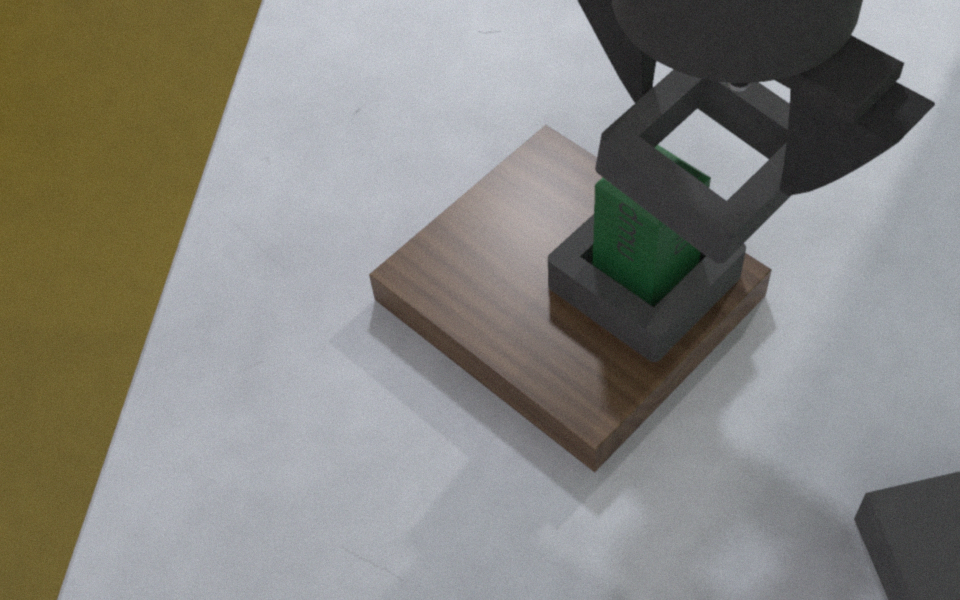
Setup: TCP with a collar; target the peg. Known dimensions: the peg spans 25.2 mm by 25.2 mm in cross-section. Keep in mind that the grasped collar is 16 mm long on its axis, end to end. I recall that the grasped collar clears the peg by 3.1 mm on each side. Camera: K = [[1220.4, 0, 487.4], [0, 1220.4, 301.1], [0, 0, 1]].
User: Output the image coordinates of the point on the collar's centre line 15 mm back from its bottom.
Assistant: (715, 137)

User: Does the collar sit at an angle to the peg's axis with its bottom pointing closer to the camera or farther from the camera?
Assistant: Farther

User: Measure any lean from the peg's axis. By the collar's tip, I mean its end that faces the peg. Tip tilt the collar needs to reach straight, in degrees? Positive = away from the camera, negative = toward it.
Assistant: -5°

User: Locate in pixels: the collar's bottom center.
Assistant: (706, 168)

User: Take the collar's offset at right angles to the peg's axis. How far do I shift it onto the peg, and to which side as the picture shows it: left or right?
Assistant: 15 mm to the left

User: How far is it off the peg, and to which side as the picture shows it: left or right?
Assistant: 15 mm to the right

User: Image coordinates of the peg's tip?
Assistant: (653, 176)

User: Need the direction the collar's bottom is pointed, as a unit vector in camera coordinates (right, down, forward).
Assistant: [-0.03, 0.49, 0.87]

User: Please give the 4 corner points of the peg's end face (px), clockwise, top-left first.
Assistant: (604, 179), (648, 140), (702, 173), (658, 214)

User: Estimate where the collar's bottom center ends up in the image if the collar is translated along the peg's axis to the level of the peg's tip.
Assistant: (702, 191)

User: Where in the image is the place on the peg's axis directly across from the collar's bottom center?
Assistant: (655, 153)

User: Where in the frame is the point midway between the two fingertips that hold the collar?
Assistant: (713, 145)

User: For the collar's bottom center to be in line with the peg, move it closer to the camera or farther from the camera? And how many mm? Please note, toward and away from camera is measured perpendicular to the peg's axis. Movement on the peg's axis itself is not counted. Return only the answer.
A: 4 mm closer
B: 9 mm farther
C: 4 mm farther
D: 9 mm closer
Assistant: C

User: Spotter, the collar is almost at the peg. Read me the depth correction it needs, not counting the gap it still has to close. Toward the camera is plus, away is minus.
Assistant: -4 mm
